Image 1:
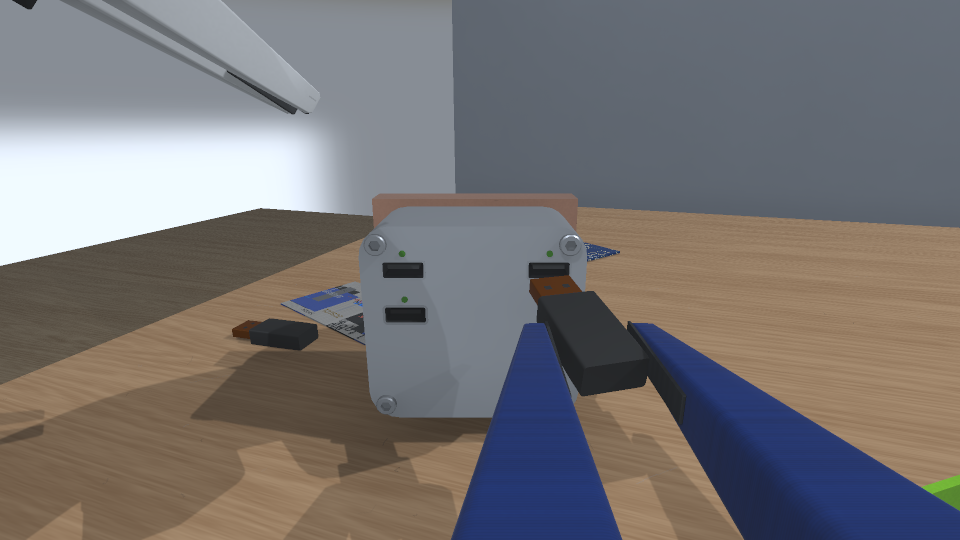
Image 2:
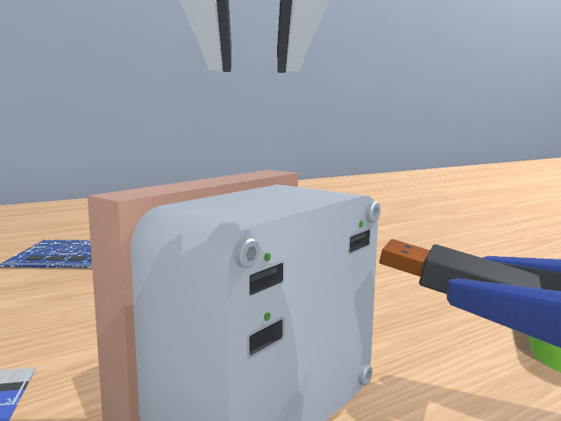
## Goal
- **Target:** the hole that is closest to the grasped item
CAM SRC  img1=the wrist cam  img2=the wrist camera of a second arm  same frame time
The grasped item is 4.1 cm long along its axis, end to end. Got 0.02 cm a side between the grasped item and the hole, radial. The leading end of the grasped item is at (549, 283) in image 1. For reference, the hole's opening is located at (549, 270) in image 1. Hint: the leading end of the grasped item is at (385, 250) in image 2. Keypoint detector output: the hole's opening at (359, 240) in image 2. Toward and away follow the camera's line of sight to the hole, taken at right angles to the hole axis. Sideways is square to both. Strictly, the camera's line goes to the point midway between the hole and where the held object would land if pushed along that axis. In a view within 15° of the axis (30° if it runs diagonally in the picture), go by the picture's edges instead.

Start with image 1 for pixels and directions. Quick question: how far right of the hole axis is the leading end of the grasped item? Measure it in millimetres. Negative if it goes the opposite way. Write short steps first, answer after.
Tip at (549, 283), hole at (549, 270)
Gap along the axis ≈ 8.9 mm
Pushed straight in, it lands at (545, 273)
Its miss has a component of 4.7 px left
Scale that way ≈ 3.3 px/mm
Offset = 4.7 / 3.3 = 1.4 mm
So: -1.4

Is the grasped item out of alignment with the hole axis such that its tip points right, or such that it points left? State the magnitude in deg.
Left, 8°

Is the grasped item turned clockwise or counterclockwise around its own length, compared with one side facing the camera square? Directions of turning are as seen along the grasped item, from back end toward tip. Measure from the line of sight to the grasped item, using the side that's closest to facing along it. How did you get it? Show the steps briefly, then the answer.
Across its tip, its midline runs from (529, 285) to (568, 281)
Square to the camera, that would run from (532, 295) to (566, 271)
So it's rolled about 35° clockwise
So: Clockwise

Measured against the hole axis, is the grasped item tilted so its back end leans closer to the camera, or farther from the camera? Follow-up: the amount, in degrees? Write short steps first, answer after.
If it were straight, the grasped item would be seen about 21° from end-on
It's seen about 37° from end-on
Its back end leans 37 - 21 = 16° farther from the camera, so its tip points closer to the camera
So: Farther, 16°
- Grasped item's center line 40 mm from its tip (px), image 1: (613, 375)
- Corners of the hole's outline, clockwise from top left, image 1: (528, 262), (569, 262), (569, 278), (528, 278)
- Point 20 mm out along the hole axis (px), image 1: (558, 293)
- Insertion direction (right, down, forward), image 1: [0.00, -0.30, 0.96]
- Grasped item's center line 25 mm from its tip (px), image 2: (473, 278)
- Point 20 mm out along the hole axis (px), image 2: (423, 252)
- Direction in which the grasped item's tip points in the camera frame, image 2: [-0.89, -0.27, 0.35]
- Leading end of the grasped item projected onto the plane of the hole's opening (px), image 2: (358, 245)
